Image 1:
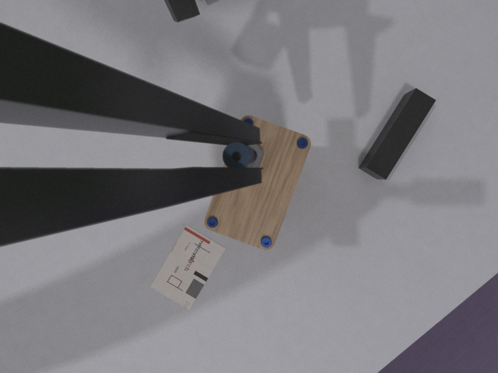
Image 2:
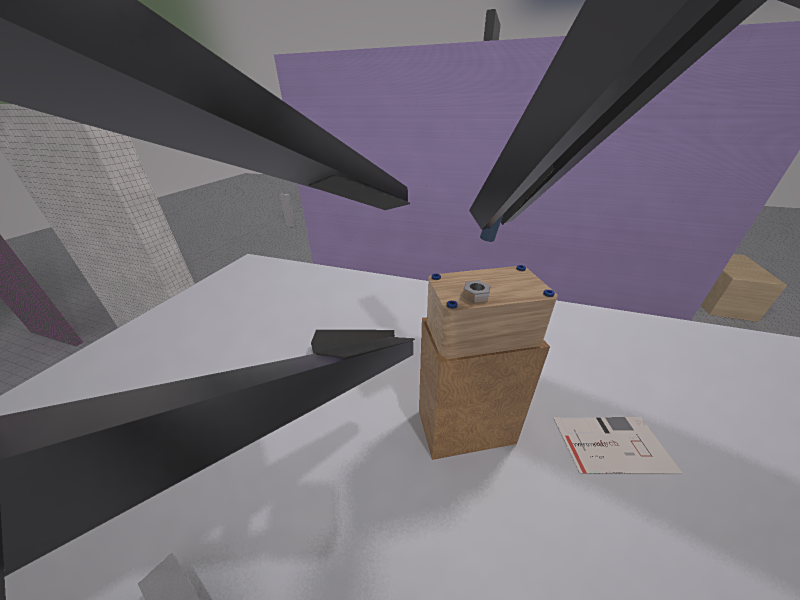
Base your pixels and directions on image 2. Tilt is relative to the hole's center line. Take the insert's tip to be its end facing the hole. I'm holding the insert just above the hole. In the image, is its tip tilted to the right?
No
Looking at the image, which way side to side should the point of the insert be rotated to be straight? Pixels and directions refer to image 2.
Right
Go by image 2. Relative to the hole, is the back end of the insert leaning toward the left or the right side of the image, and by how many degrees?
Toward the right side, 8.9 degrees
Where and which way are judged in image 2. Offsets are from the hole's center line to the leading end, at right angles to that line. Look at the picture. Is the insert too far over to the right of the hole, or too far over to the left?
right
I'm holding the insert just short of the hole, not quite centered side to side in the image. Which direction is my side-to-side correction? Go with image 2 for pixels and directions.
Leftward.
